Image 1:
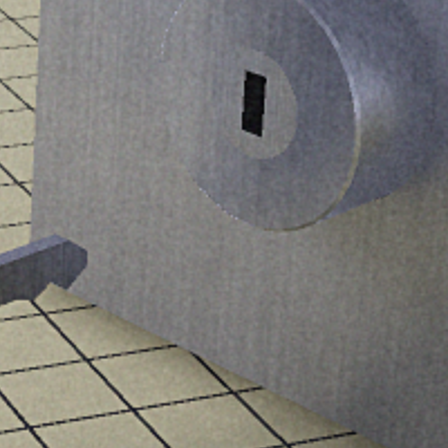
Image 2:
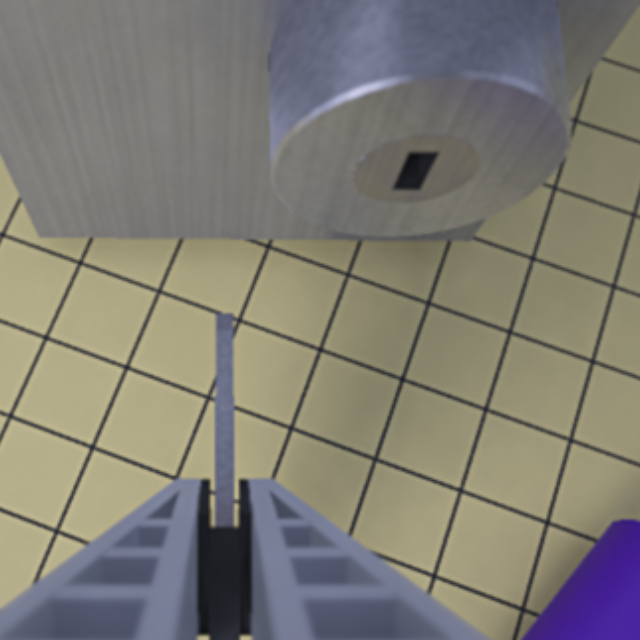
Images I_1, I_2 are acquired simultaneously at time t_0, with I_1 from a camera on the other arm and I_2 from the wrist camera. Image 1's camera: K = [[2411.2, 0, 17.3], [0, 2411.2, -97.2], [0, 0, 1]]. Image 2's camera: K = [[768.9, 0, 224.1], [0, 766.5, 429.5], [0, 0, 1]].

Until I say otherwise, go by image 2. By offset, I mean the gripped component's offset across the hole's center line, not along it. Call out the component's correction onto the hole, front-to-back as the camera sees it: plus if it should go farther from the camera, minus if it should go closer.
-19.7 mm
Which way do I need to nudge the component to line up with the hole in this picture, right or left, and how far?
Right, 21.2 mm
